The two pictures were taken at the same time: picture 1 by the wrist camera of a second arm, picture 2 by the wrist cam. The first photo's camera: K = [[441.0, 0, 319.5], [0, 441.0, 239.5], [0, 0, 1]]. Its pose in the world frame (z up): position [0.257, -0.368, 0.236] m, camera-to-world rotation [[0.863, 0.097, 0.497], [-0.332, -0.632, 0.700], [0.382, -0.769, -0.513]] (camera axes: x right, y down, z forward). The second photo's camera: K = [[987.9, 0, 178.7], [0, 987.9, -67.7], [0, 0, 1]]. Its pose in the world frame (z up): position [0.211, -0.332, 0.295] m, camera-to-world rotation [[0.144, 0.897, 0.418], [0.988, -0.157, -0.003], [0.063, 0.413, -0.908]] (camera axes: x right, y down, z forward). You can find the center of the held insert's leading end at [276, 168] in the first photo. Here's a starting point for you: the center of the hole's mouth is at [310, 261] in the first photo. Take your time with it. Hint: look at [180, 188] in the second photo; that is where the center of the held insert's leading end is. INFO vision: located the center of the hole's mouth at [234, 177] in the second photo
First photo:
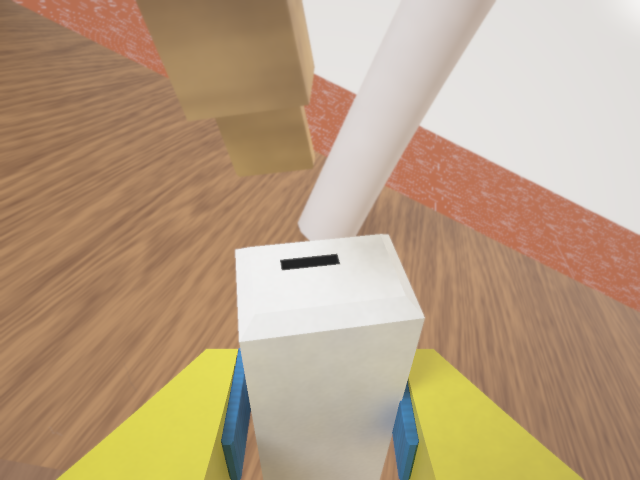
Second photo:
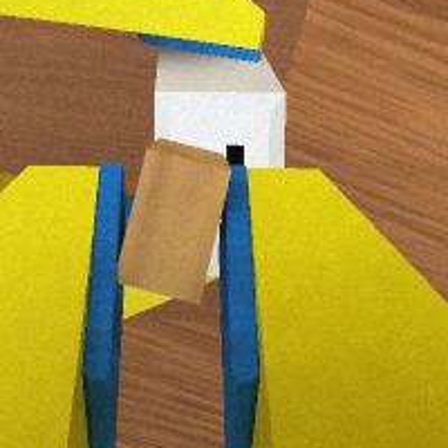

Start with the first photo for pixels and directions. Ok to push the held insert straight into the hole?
Not yet. Swing the held insert's back end 11 degrees right and 3 degrees away from the camera, pivoting on its leading end. Turn it 13 degrees counterclockwise, as seen from its back end. Shift the held insert 3 mm right and 7 mm away from the camera. Then slide it straight in.
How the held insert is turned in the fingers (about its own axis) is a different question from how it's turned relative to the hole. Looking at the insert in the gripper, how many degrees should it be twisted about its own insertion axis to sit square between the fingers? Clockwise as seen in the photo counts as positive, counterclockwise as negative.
-14°
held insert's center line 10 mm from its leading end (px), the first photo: [242, 53]
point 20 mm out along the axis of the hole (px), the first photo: [310, 111]
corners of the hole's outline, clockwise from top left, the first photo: [280, 260], [336, 254], [339, 263], [282, 269]
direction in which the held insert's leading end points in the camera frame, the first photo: [0.17, 0.70, 0.70]
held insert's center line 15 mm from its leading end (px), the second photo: [176, 205]
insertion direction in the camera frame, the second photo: [0.00, -0.03, 1.00]
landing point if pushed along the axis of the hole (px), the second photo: [179, 142]
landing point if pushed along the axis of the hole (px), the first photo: [284, 304]
